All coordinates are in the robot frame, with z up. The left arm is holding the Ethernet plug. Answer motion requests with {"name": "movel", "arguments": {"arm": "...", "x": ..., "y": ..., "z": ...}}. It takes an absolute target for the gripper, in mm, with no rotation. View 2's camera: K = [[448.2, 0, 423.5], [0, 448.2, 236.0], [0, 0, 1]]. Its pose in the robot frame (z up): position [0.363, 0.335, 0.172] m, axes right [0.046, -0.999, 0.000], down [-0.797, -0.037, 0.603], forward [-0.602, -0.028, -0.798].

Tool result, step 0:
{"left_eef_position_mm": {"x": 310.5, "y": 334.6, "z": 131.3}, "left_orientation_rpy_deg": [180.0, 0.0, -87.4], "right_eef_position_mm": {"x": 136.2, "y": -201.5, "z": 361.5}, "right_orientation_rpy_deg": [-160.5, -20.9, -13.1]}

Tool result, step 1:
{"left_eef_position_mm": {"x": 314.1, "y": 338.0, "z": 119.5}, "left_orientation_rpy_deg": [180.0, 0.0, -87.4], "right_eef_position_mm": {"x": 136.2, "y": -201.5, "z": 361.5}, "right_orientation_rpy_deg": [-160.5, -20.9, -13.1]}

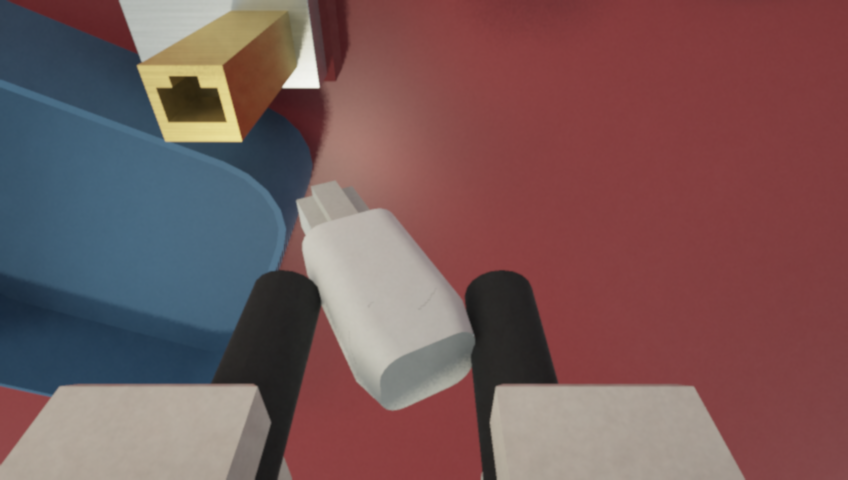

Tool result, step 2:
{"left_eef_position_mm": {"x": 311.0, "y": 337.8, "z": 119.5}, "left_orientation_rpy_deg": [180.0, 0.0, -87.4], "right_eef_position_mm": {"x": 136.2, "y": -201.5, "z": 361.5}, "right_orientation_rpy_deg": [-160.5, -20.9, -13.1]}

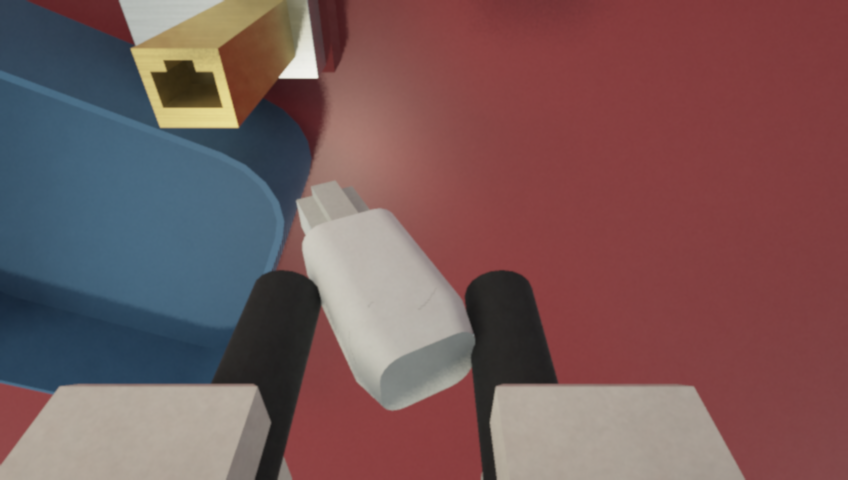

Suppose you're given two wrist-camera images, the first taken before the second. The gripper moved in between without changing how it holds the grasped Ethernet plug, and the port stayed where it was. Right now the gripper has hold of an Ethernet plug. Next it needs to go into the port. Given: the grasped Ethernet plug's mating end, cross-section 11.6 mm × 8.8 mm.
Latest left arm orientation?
[180.0, 0.0, -87.4]
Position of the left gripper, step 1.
{"x": 314.1, "y": 338.0, "z": 119.5}
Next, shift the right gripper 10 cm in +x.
{"name": "movel", "arguments": {"arm": "right", "x": 236.2, "y": -201.5, "z": 361.5}}
